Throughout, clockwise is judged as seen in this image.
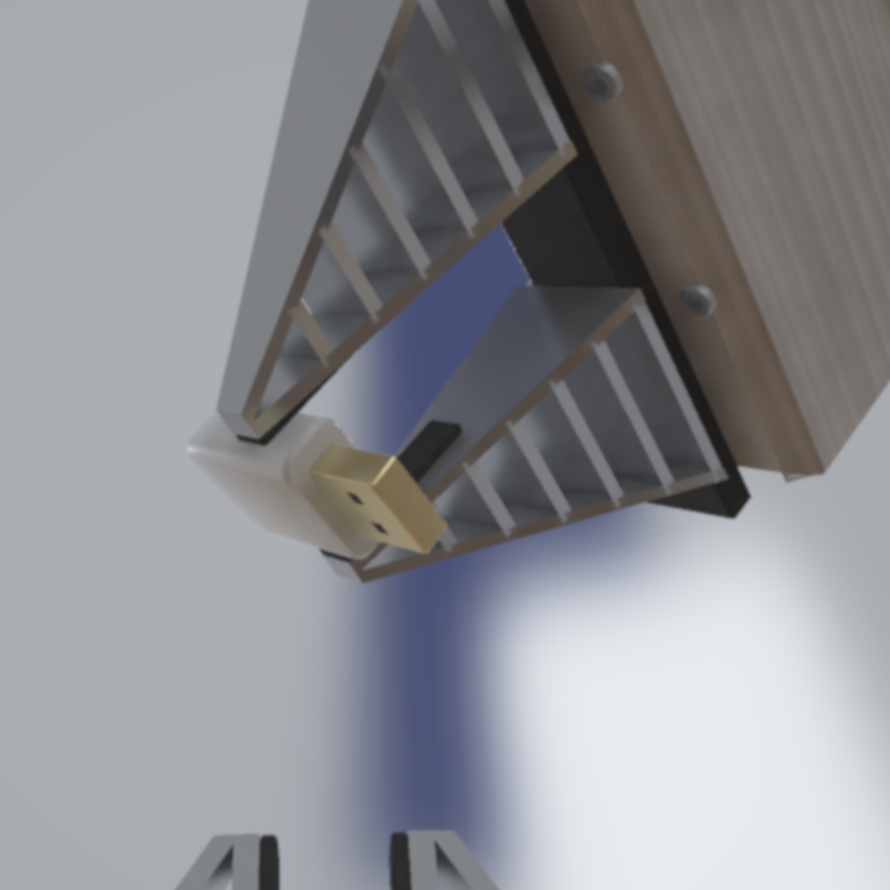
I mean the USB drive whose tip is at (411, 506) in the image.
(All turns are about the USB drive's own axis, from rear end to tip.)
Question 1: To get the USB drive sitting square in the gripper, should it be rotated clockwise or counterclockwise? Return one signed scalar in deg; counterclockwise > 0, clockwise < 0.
-4.5
